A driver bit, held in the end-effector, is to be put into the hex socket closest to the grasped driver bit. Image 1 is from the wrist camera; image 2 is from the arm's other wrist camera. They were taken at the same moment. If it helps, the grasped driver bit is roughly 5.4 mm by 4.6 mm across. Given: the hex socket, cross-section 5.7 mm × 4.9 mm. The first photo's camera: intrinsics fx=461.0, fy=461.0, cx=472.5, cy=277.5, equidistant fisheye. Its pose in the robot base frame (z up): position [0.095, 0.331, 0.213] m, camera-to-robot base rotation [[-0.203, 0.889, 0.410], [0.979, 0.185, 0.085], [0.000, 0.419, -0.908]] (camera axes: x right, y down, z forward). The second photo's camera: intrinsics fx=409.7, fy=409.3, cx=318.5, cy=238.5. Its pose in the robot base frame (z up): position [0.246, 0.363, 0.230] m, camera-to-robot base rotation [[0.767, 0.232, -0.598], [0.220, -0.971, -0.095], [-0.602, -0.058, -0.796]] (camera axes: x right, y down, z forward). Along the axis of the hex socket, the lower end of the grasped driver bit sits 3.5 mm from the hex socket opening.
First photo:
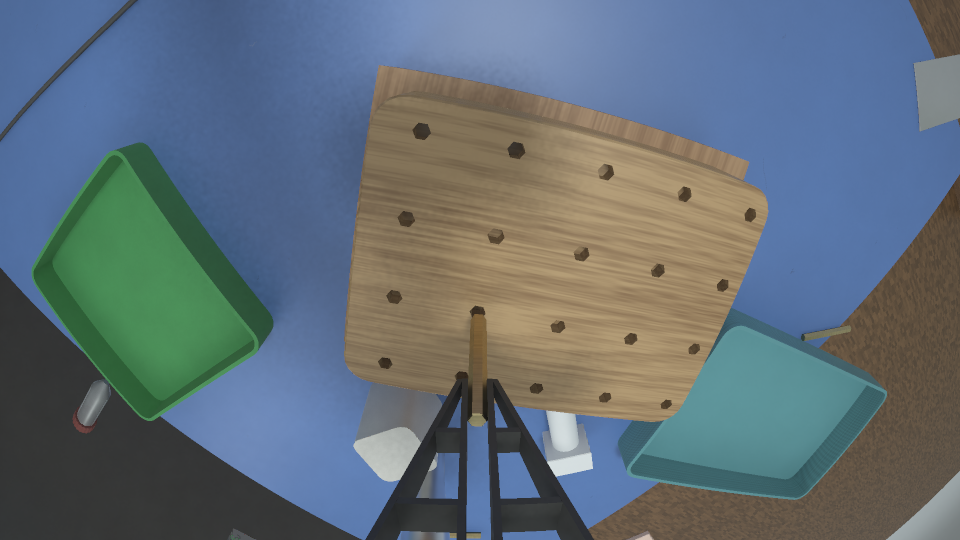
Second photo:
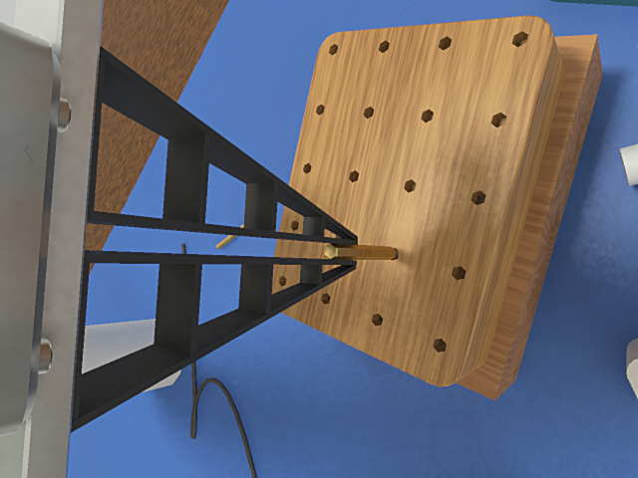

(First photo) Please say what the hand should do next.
Tilt the driver bit's back end 4 degrees closer to the camera, pivoting on its tip. Roll it 12 degrees clockwise, as seen from its back end. Move the driver bit 0.7 mm closer to the camera. Then slide it straight in.
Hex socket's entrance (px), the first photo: [477, 312]
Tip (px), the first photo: [478, 319]
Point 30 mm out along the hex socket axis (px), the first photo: [478, 363]
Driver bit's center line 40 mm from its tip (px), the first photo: [477, 402]
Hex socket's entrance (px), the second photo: [393, 254]
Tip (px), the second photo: [390, 253]
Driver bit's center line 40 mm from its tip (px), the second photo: [341, 251]
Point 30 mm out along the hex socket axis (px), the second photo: [355, 251]
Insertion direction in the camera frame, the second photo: [0.60, 0.06, 0.80]
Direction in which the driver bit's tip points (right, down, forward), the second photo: [0.55, 0.04, 0.83]
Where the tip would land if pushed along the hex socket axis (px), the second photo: [394, 253]
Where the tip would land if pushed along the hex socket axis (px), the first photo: [478, 314]
